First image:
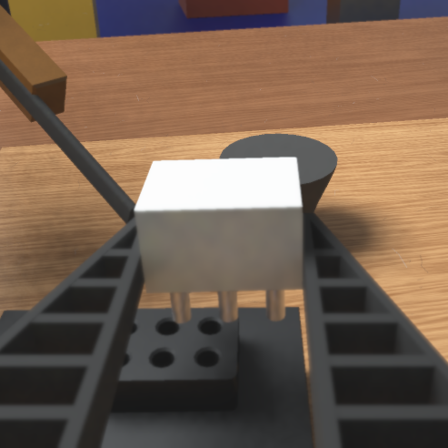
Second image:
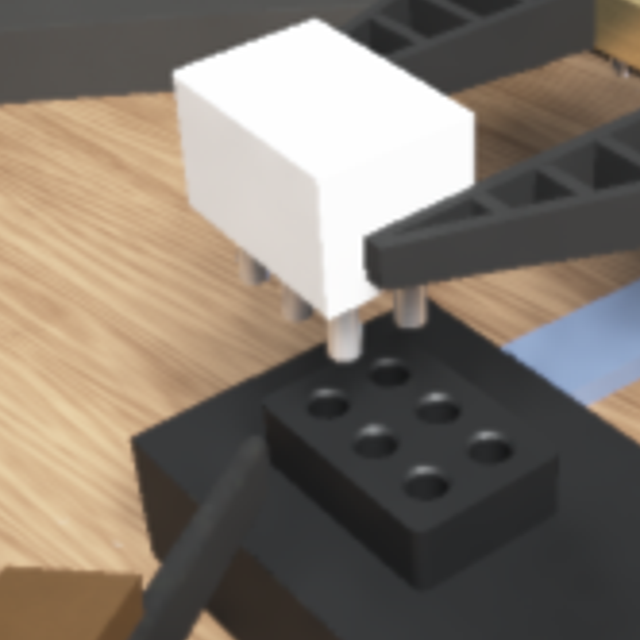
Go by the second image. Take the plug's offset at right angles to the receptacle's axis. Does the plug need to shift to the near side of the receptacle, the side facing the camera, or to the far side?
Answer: near

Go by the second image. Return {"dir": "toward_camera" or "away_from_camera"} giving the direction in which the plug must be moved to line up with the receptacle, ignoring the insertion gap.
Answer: {"dir": "toward_camera"}

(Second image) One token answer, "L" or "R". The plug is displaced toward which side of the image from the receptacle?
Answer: L

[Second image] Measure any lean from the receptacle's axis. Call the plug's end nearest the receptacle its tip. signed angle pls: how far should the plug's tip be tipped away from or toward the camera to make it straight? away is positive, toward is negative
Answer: -2.0°

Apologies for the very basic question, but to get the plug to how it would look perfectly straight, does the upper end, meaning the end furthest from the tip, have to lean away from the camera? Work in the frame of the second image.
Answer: Yes

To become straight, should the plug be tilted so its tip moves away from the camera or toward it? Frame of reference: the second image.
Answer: It should be tilted so its tip moves toward the camera.
